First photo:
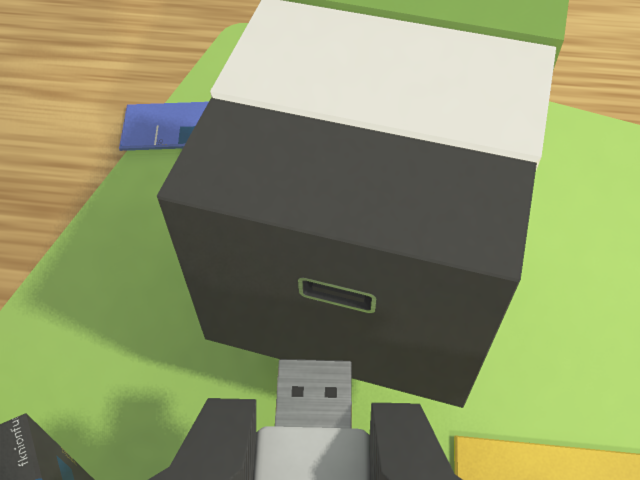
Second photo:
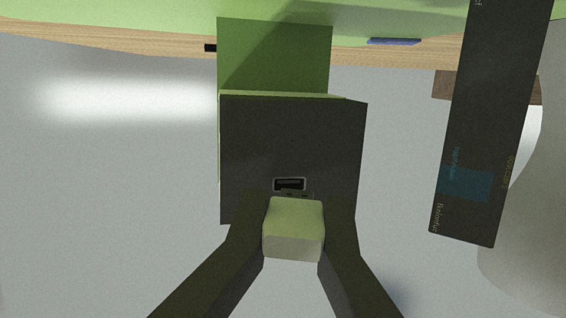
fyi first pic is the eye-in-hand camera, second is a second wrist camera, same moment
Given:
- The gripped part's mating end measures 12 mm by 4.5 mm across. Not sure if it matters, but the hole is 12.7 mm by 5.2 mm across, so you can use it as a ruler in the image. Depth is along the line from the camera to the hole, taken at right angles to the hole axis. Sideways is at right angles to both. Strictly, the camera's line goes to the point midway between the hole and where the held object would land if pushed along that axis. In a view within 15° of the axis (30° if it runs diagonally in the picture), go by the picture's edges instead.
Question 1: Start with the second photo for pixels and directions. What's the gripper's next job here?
Swing the gripped part's back end 13 degrees right and 8 degrees to the far side, pivoting on its tip. Move the gripped part 1 mm to the far side. Then slide it straight in.
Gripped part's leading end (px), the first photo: (314, 365)
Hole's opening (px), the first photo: (336, 295)
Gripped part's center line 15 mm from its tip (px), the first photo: (312, 454)
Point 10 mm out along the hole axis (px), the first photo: (321, 344)
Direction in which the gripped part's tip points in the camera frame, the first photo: [0.02, -0.81, 0.59]
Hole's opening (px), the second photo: (289, 184)
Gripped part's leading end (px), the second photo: (296, 194)
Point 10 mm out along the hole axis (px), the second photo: (294, 193)
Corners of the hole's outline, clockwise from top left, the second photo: (274, 178), (304, 178), (303, 189), (273, 190)
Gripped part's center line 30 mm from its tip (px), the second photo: (293, 235)
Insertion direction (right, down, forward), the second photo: [-0.19, -0.26, 0.95]
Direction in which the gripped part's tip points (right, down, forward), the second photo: [0.08, -0.27, 0.96]
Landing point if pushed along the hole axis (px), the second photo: (289, 182)
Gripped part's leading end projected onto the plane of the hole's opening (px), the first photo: (336, 297)
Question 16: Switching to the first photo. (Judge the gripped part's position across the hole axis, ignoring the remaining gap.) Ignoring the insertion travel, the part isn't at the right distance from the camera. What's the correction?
Bring it closer to the camera.
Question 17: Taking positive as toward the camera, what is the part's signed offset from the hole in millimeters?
-1 mm
